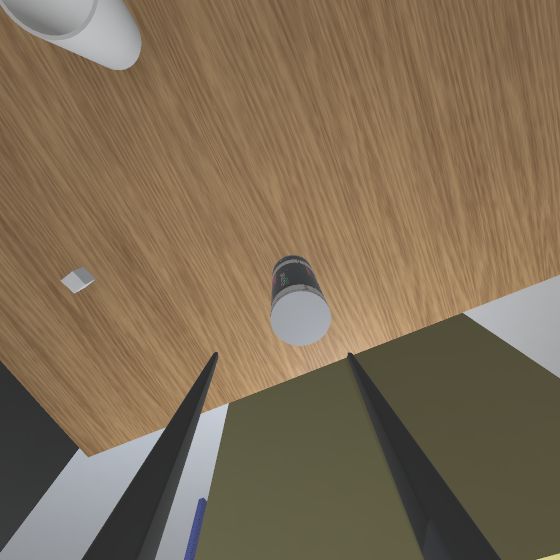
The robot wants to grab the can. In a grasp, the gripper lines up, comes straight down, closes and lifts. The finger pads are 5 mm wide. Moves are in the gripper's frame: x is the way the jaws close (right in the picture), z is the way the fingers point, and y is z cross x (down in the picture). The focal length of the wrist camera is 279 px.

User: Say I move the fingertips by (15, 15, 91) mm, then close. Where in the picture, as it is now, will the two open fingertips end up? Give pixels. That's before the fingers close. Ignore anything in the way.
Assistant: (253, 315) and (339, 315)

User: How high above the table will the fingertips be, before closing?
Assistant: 109 mm

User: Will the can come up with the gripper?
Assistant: Yes.

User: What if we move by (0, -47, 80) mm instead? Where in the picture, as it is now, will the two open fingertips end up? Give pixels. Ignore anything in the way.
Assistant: (233, 255) and (329, 255)

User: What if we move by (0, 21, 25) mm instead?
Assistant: (226, 359) and (337, 359)

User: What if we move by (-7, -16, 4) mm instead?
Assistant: (207, 329) and (337, 329)

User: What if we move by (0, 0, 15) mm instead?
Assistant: (222, 342) and (342, 342)

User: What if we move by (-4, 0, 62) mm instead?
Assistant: (227, 313) and (324, 313)

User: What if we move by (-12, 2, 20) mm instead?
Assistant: (206, 341) and (323, 341)

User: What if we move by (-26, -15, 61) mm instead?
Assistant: (199, 298) and (299, 298)

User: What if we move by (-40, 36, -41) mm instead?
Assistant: (133, 455) and (286, 455)
